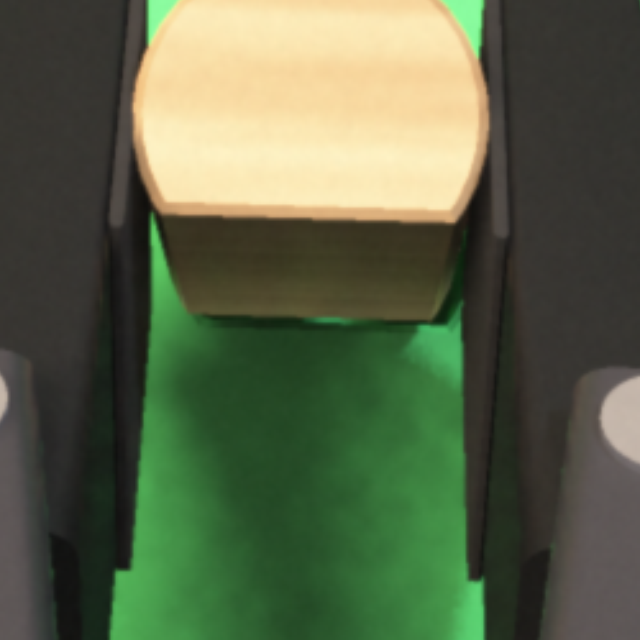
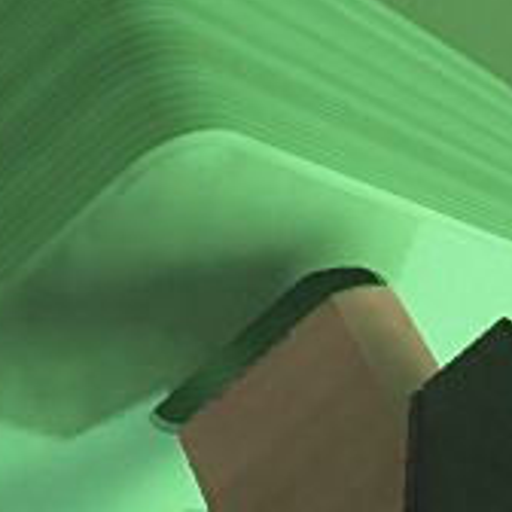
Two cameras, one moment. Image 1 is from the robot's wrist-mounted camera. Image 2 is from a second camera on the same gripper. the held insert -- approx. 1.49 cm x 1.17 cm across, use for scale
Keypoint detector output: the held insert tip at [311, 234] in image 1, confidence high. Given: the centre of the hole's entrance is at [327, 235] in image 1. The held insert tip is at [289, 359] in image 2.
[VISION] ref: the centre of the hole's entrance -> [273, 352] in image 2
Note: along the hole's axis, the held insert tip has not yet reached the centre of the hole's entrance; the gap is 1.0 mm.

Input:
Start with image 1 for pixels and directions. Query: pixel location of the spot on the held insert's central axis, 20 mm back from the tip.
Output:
[310, 161]
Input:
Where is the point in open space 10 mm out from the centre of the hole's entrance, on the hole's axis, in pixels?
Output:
[327, 226]
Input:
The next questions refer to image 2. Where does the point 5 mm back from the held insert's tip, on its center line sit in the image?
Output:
[329, 440]
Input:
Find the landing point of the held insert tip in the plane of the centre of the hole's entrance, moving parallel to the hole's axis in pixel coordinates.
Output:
[282, 344]
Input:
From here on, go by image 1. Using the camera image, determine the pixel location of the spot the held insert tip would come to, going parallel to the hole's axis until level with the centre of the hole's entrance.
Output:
[311, 234]
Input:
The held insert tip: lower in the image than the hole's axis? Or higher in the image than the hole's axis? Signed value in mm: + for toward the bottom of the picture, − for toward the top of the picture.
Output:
0
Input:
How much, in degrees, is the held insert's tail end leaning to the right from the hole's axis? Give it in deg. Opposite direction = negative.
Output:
0
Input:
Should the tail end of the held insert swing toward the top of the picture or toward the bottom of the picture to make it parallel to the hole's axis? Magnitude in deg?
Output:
Down, 7 degrees
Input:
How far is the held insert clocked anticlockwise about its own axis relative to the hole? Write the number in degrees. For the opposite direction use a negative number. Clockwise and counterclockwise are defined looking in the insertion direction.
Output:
0
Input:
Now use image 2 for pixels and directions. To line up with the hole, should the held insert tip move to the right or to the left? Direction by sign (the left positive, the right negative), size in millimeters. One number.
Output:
1
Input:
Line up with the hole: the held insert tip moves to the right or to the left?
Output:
Left
